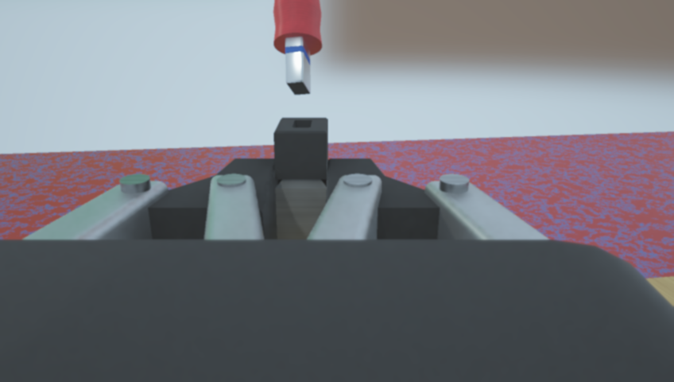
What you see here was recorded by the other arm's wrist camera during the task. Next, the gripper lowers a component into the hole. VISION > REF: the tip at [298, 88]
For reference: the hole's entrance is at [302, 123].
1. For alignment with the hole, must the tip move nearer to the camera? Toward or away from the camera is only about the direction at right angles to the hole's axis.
No
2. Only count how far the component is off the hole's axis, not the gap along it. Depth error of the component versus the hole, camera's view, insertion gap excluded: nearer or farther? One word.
nearer
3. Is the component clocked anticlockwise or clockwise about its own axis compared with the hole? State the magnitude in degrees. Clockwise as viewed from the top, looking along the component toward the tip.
8° clockwise
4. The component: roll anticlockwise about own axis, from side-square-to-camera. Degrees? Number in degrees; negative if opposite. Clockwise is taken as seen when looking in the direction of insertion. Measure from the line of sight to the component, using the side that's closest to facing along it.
-12
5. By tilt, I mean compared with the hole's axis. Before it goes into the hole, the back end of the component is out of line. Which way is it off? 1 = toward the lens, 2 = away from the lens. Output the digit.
2
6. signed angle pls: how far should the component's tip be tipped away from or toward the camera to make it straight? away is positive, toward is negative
+28°
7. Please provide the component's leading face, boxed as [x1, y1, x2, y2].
[285, 81, 311, 95]
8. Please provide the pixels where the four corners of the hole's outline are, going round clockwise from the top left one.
[294, 120], [312, 120], [310, 127], [291, 127]
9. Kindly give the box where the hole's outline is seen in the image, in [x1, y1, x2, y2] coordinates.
[291, 120, 312, 127]
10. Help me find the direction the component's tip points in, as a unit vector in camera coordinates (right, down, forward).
[0.03, 0.99, -0.16]
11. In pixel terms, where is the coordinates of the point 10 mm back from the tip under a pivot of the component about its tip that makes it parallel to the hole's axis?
[297, 29]
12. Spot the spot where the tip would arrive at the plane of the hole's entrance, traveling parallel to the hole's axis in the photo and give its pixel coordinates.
[299, 130]
